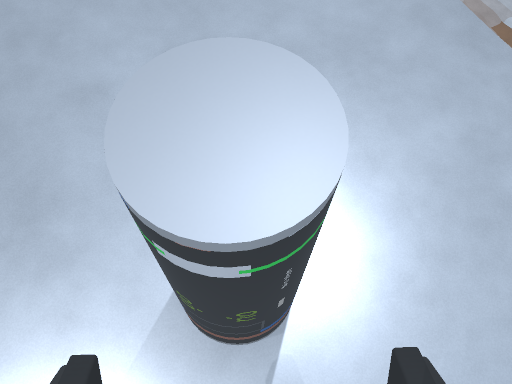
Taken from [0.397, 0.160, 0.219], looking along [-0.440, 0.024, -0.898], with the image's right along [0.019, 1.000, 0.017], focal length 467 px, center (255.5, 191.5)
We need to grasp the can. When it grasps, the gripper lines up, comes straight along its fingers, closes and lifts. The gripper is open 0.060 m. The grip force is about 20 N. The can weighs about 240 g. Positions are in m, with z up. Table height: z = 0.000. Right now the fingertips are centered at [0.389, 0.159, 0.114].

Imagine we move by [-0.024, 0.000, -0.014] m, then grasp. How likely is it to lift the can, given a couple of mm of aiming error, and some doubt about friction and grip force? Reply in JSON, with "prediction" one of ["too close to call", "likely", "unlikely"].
{"prediction": "unlikely"}

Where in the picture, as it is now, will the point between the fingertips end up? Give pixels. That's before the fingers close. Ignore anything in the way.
[245, 280]

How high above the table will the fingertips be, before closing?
0.100 m
